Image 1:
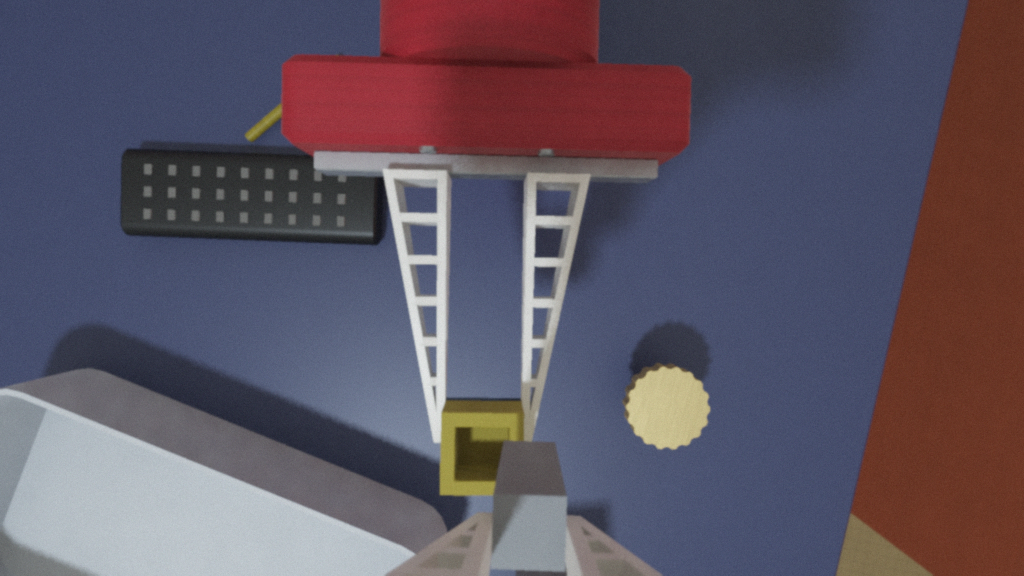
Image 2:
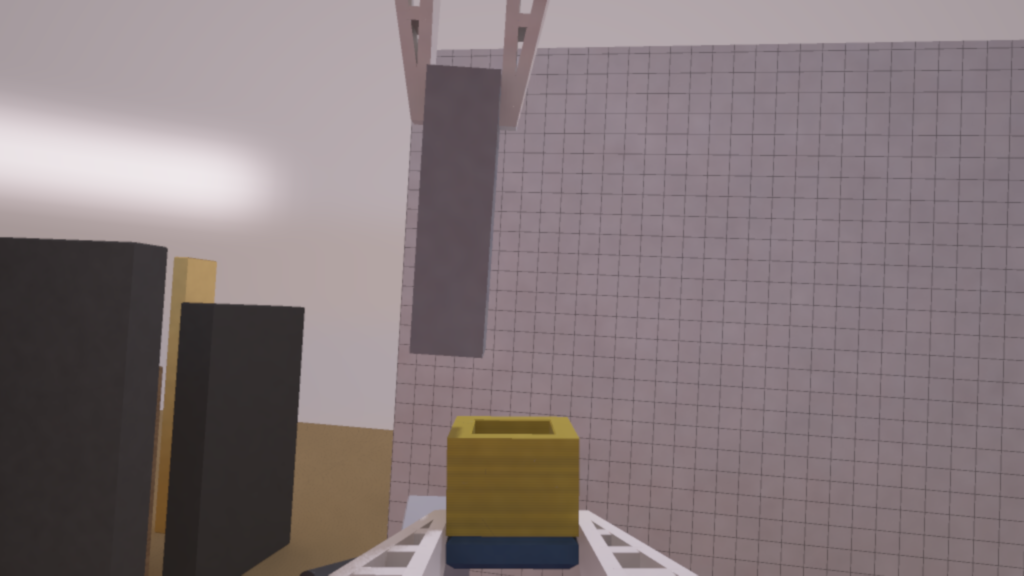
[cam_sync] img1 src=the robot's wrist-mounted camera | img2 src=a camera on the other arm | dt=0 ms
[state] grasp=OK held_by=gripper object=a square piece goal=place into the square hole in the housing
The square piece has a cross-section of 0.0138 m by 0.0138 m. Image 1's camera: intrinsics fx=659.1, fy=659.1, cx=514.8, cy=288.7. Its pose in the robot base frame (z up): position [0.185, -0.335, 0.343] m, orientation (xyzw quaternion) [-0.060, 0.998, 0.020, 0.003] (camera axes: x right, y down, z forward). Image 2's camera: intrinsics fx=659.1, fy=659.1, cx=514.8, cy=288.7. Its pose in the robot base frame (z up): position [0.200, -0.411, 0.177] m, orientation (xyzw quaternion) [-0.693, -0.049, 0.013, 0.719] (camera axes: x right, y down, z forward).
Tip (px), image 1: (528, 467)
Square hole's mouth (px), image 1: (482, 454)
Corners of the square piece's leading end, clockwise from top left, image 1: (503, 440), (555, 442), (553, 494), (502, 492)
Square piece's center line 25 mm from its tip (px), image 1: (528, 492)
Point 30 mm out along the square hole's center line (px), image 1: (480, 489)
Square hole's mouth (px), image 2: (512, 426)
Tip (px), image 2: (449, 350)
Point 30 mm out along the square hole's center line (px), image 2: (514, 275)
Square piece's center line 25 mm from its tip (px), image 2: (457, 224)
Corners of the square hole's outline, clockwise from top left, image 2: (475, 419), (549, 419), (554, 434), (471, 433)
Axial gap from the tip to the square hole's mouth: 15.0 mm
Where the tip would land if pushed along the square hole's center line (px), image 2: (448, 426)
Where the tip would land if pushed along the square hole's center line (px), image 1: (525, 451)
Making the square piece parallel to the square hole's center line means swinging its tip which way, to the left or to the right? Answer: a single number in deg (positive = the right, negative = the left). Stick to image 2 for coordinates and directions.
3
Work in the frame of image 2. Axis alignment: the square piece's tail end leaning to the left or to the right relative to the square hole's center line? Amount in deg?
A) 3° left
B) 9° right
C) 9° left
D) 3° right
D
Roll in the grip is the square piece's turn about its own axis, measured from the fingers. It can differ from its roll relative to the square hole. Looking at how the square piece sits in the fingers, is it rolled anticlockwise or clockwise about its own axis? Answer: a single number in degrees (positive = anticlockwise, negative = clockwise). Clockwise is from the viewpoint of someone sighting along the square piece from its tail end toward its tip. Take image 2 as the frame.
0
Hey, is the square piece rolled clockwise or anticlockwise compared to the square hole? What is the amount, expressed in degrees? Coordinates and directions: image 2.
Clockwise, 1°
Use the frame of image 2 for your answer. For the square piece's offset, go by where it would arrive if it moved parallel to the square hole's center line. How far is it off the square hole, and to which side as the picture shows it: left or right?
12.7 mm to the left
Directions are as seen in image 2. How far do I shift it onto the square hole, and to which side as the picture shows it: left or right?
12.7 mm to the right
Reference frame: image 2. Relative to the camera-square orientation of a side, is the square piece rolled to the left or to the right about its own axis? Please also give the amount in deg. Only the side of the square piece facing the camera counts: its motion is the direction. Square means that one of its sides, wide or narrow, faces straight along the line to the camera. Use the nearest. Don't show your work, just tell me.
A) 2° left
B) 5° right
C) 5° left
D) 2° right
C
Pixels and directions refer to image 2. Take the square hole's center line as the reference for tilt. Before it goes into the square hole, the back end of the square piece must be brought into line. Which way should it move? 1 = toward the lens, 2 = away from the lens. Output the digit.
2
